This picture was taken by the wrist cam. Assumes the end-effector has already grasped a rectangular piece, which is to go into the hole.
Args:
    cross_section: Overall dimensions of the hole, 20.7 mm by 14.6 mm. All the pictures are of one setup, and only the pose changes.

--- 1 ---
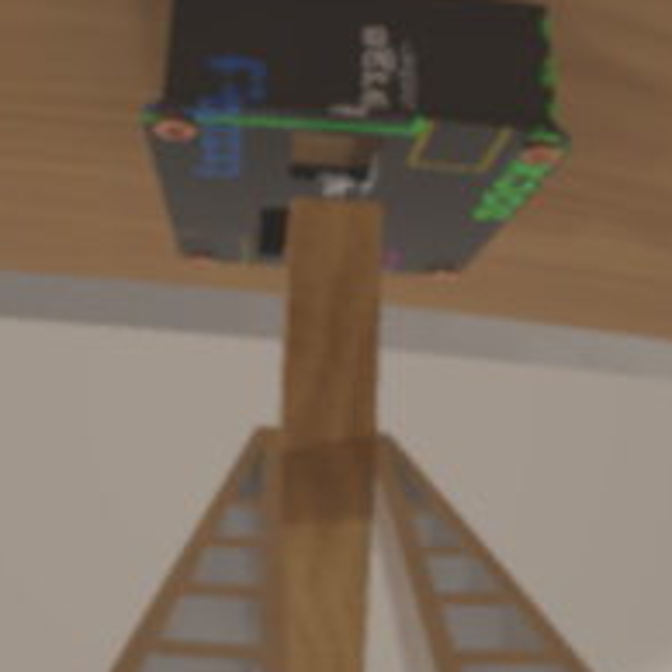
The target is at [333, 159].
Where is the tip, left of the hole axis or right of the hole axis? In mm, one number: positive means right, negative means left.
0.0

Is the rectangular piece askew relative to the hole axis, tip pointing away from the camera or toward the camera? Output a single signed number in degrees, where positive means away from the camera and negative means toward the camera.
0

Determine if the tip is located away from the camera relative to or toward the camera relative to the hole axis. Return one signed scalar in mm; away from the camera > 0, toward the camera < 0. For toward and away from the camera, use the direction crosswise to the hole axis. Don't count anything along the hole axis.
0.0

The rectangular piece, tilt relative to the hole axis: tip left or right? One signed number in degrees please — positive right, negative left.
0

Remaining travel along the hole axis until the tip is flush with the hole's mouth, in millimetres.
11.3 mm

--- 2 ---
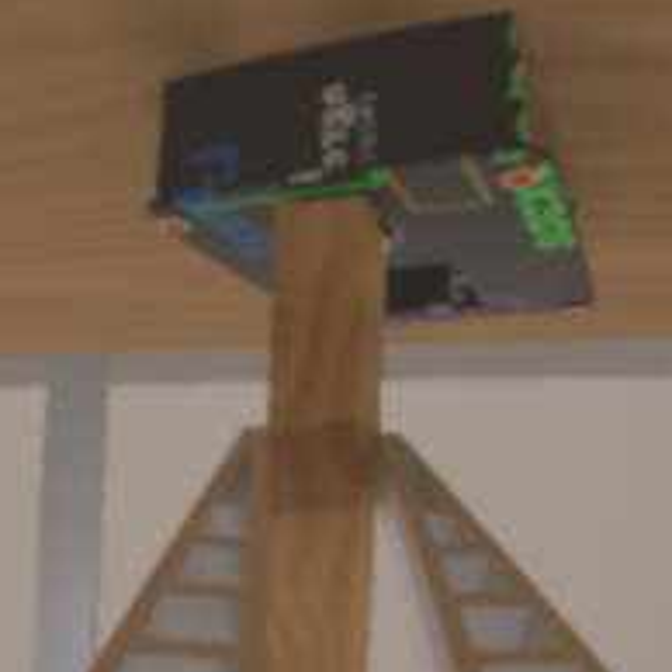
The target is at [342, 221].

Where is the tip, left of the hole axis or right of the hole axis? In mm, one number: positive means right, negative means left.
-1.5

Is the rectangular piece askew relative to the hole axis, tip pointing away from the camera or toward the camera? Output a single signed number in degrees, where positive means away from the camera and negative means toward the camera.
-3

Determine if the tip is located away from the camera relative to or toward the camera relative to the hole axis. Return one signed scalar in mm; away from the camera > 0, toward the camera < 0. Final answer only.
-3.6

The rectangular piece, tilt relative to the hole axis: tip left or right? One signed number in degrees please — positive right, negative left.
+1

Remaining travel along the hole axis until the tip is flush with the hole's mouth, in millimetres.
1.2 mm

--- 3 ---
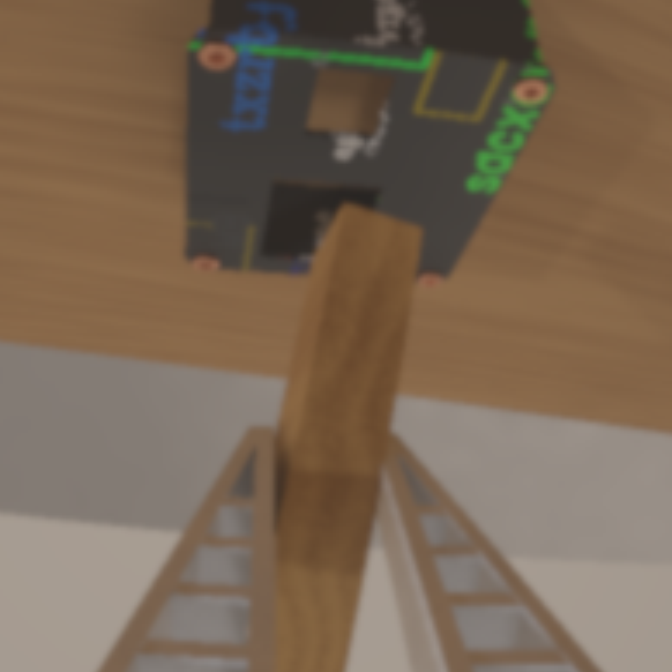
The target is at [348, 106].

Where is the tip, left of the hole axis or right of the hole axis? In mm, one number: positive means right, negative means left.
+2.2

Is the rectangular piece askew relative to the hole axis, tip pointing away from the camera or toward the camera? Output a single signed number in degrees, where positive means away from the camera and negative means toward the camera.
+2

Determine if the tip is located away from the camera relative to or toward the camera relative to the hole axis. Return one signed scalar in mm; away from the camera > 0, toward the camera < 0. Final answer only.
+2.4

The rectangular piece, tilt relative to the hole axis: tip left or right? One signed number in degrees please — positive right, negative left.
+10

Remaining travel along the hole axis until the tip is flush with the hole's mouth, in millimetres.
30.6 mm

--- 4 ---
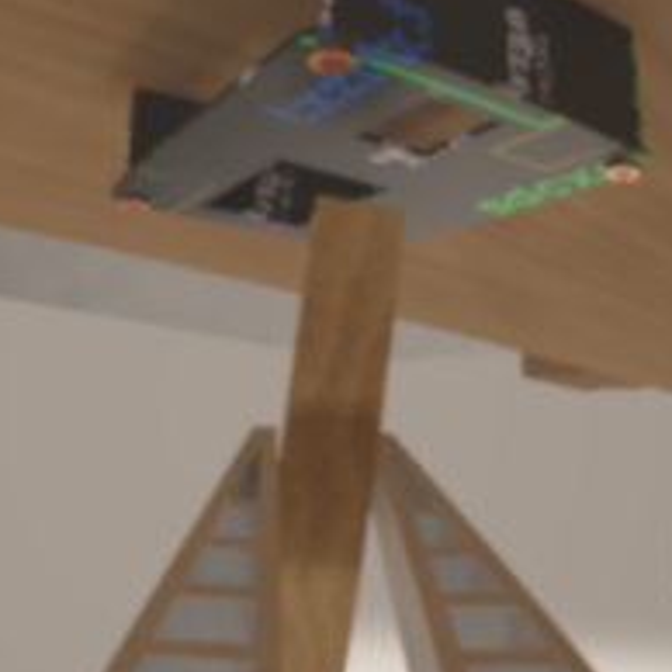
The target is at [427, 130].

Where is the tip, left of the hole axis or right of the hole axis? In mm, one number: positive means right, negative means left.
-11.8

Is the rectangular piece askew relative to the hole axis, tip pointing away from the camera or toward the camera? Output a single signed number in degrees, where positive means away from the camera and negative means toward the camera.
+3

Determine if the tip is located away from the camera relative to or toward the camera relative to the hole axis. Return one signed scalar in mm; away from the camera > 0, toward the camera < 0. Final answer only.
+12.2

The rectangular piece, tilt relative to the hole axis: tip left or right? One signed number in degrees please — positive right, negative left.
+4

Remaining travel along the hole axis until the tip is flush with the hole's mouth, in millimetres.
12.7 mm

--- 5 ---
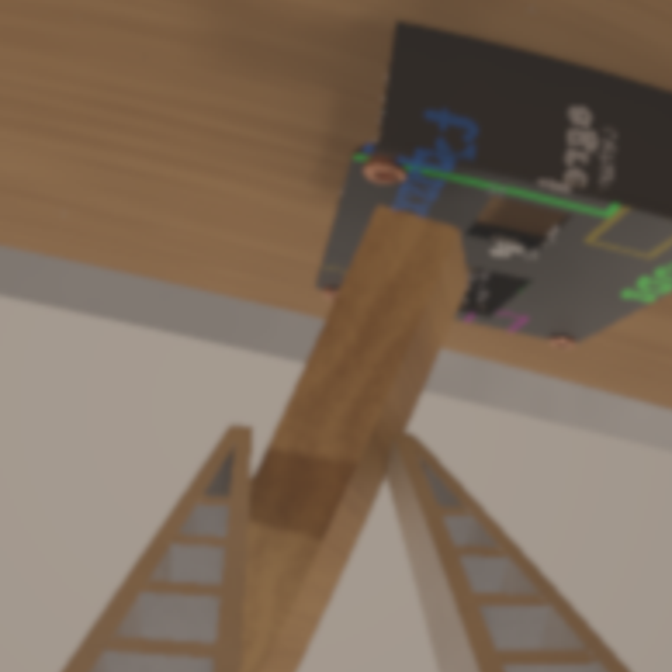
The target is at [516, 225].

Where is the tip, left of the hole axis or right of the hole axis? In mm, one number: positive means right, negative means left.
-15.6

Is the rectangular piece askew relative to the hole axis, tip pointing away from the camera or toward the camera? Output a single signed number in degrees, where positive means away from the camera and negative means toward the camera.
+5

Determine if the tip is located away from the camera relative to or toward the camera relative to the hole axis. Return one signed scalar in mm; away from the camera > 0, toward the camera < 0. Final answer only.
-4.1

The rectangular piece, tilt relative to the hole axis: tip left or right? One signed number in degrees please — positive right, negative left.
+13

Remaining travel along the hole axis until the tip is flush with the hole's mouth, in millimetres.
7.8 mm
